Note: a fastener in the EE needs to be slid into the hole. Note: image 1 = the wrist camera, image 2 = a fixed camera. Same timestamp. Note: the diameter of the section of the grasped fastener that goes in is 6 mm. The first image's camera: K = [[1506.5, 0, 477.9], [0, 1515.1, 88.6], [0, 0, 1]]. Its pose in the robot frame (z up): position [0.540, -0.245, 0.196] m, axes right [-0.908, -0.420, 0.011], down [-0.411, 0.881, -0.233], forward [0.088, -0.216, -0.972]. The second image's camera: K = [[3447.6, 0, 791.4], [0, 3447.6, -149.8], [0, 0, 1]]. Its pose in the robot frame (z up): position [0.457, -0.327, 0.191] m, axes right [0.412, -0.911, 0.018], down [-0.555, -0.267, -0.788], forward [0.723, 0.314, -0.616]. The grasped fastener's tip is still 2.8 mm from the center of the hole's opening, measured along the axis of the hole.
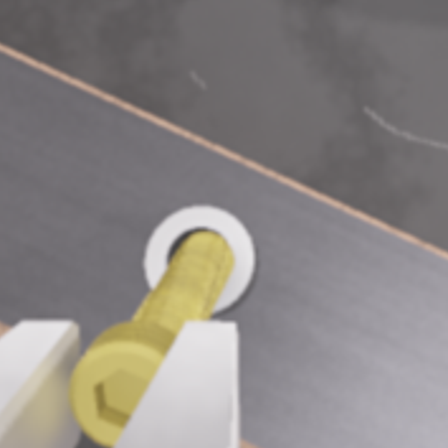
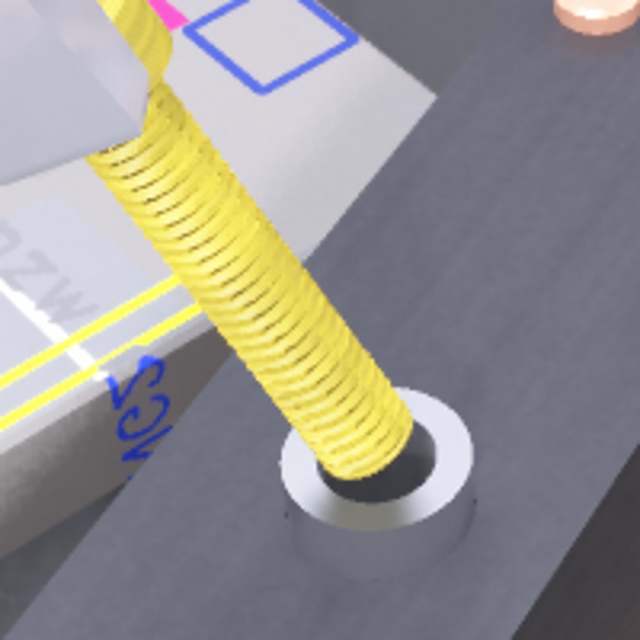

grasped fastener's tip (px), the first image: [207, 258]
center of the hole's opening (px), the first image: [199, 260]
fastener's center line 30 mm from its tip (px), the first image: [139, 373]
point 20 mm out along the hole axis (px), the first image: [162, 233]
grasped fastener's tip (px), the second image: [369, 441]
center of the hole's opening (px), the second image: [376, 457]
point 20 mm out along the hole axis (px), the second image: [356, 209]
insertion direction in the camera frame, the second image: [-0.02, 0.79, 0.62]
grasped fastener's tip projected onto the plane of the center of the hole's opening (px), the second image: [372, 473]
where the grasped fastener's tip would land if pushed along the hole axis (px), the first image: [211, 261]
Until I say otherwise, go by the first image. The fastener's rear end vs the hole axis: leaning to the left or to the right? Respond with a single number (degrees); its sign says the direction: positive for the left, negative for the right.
1
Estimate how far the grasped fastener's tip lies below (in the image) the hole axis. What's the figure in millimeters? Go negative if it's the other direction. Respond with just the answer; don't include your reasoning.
0.1
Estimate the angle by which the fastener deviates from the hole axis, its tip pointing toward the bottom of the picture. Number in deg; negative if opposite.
-26
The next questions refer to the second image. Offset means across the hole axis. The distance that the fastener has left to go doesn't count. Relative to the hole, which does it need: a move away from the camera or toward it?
away
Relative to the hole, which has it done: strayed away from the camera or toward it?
toward
